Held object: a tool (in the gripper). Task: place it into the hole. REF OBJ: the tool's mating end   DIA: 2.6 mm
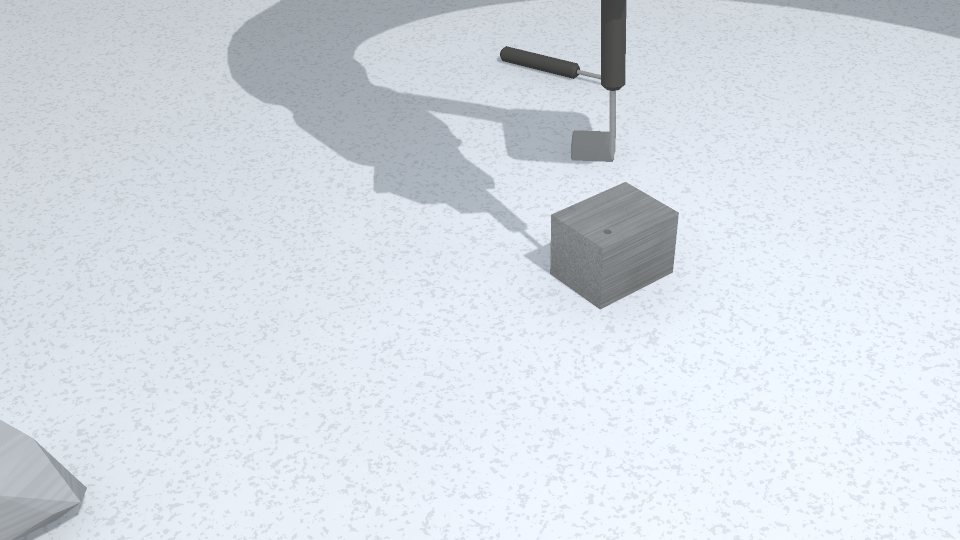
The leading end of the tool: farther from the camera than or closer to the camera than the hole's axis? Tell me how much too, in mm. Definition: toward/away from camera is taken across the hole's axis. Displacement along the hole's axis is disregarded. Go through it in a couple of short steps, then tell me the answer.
Tip at (612, 159), hole at (607, 231)
Gap along the axis ≈ 35.8 mm
Pushed straight in, it lands at (608, 231)
Its miss has a component of 0.1 px farther from the camera
Scale that way ≈ 1.27 px/mm
Offset = 0.1 / 1.27 = 0.1 mm
Answer: farther, 0.1 mm
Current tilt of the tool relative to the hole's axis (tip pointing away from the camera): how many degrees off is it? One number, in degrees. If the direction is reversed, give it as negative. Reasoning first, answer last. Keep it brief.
Tip at (612, 159)
50 mm back along its center line: (613, 39)
If it were straight, that would be at (618, 46)
The difference has a component of 8.7 px farther from the camera
At about 1.05 px/mm, that's 8.7 / 1.05 = 8.3 mm
Its top leans asin(8.3 / 50) = 10° that way, so its tip points closer to the camera
Answer: -10
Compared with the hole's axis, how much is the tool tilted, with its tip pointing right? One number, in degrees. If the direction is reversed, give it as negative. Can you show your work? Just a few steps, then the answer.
Tip at (612, 159)
50 mm back along its center line: (613, 39)
If it were straight, that would be at (618, 46)
The difference has a component of 5.6 px left
At about 2.58 px/mm, that's 5.6 / 2.58 = 2.2 mm
Its top leans asin(2.2 / 50) = 3° that way, so its tip points right
Answer: 3
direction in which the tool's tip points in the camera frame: [0.05, 0.90, 0.43]
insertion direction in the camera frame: [0.03, 0.82, 0.58]
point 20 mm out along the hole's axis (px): (609, 192)
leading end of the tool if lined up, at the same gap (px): (611, 159)
